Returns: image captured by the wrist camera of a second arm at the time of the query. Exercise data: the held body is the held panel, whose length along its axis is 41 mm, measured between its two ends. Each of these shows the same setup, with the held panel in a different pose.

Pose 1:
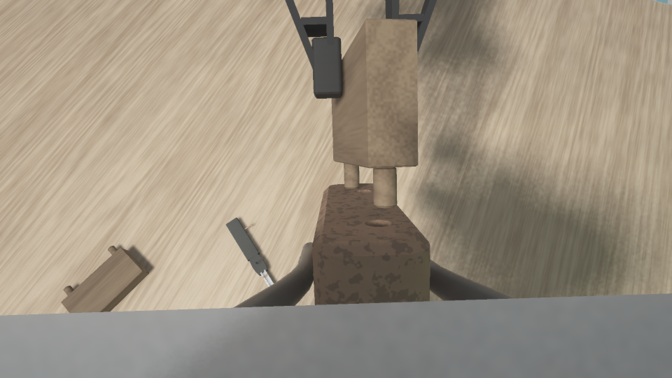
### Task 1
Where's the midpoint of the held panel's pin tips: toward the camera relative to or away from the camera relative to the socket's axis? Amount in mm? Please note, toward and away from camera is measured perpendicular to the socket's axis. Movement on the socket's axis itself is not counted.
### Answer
6.7 mm away
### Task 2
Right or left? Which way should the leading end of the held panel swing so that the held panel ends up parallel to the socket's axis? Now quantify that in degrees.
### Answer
0.1° left
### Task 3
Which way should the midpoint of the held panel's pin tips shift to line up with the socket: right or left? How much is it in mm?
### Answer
1.1 mm right

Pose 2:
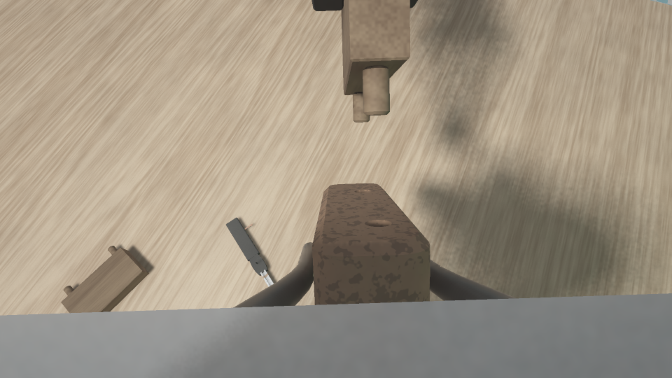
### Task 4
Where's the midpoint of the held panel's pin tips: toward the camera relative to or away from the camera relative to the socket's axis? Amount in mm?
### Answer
0.0 mm
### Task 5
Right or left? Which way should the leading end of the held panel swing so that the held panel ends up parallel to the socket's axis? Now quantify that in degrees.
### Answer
0.0°
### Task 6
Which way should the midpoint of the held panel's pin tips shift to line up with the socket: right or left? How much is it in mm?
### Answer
0.0 mm
